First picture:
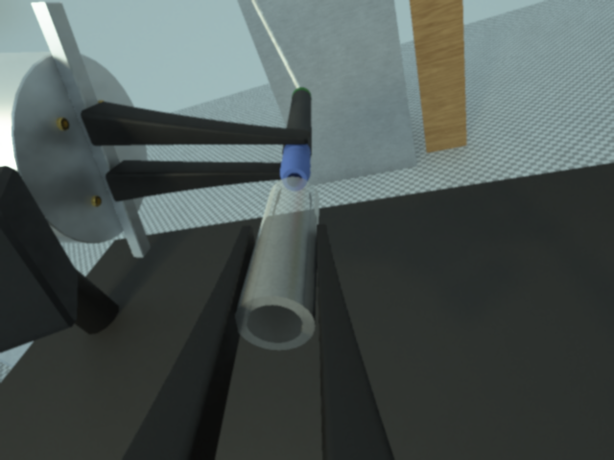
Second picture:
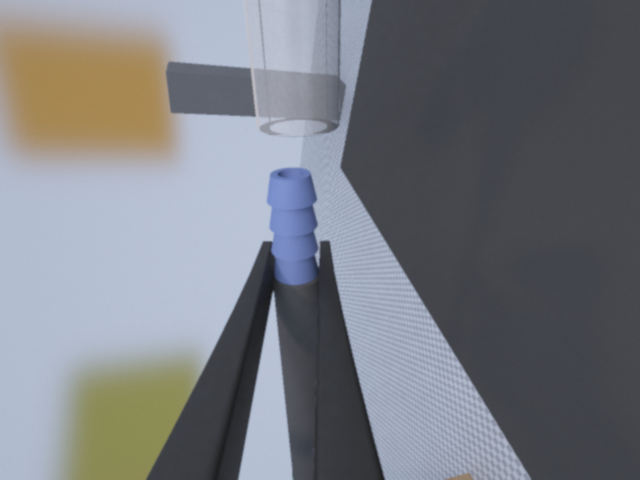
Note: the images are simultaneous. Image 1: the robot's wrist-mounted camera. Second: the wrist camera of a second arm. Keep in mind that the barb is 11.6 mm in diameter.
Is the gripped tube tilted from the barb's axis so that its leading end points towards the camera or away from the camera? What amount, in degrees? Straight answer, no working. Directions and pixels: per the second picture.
2.2 degrees away

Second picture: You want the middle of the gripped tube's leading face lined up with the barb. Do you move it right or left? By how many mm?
2 mm left

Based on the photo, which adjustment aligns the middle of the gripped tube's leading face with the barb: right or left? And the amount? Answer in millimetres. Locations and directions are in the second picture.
2 mm left

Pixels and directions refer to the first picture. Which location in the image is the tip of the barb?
[294, 180]

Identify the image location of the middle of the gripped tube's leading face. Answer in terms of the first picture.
[294, 199]

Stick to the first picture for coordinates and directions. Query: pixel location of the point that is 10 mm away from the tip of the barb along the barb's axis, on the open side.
[293, 193]

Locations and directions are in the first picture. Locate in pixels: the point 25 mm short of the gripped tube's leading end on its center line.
[287, 243]

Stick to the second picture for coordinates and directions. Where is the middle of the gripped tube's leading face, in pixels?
[298, 126]

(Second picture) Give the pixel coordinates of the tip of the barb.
[290, 173]

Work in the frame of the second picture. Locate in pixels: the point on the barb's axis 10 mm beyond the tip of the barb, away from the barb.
[287, 126]

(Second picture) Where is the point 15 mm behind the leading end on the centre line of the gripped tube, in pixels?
[294, 43]

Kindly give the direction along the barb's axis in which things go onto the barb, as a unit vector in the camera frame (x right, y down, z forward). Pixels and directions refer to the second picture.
[0.02, 0.87, 0.48]

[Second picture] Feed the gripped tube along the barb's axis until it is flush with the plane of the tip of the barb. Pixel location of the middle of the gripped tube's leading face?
[300, 173]

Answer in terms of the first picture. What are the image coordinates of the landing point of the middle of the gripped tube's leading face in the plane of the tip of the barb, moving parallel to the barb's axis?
[295, 185]
